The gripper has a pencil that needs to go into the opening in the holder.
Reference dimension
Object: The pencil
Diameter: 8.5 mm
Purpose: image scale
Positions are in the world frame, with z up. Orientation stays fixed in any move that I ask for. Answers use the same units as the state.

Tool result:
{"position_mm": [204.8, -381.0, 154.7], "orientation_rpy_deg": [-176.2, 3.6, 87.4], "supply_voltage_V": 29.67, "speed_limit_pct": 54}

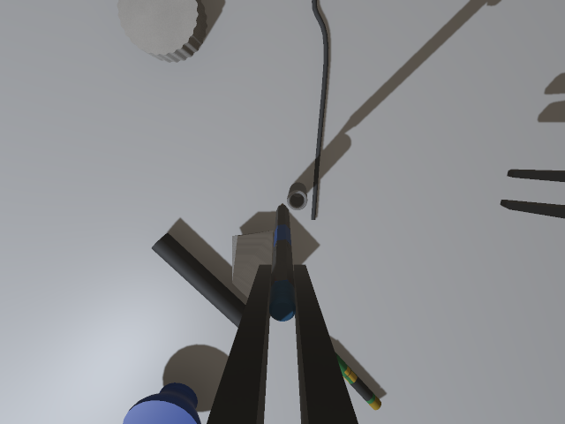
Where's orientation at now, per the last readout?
[-176.2, 3.6, 87.4]
